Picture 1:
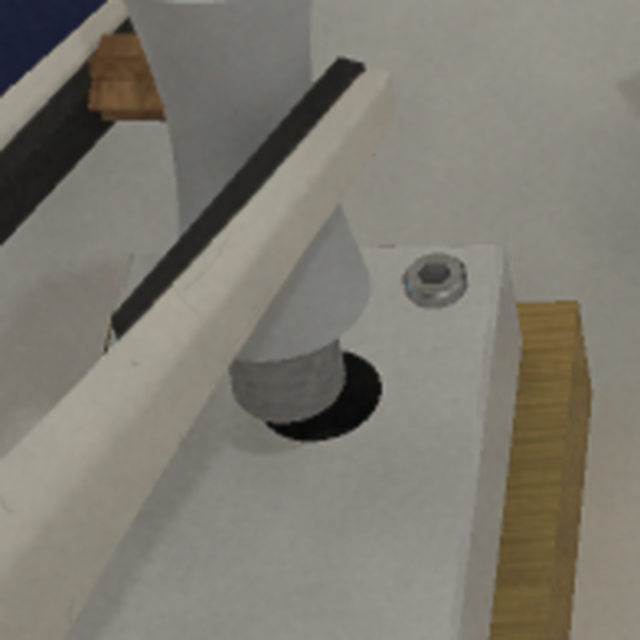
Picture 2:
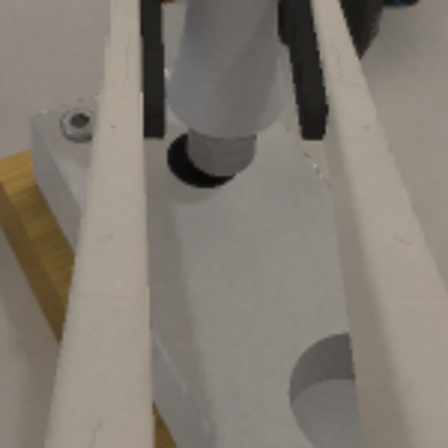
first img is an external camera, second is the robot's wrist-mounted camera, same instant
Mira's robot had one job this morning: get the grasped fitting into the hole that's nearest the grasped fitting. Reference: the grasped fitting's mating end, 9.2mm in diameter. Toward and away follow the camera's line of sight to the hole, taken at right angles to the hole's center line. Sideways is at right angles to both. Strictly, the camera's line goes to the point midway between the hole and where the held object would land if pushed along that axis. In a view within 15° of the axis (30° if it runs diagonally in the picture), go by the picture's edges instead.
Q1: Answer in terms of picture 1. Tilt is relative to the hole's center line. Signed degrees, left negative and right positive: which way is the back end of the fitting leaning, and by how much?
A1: +2.7°
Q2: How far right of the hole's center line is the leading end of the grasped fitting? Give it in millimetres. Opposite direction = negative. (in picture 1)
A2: -2.2
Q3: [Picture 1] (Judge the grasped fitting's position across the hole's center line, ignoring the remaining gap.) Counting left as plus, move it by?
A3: -2.2 mm
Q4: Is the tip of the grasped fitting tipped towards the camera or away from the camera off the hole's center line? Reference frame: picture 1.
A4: towards
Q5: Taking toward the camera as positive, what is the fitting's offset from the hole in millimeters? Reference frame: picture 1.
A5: 4.9 mm
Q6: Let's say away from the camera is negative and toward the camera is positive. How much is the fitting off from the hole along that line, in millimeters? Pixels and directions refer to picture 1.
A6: +4.9 mm
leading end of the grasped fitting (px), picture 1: (289, 384)
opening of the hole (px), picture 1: (320, 395)
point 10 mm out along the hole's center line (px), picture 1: (301, 318)
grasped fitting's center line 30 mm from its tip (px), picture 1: (241, 116)
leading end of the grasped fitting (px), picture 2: (220, 151)
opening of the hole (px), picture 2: (203, 158)
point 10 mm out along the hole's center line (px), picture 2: (207, 111)
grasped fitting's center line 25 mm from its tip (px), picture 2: (232, 11)
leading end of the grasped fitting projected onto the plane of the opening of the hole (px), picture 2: (217, 187)
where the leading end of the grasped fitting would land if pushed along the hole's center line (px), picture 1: (304, 442)
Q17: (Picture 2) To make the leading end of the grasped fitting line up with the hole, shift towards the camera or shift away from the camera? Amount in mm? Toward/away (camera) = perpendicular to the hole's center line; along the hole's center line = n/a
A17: away, 4.8 mm
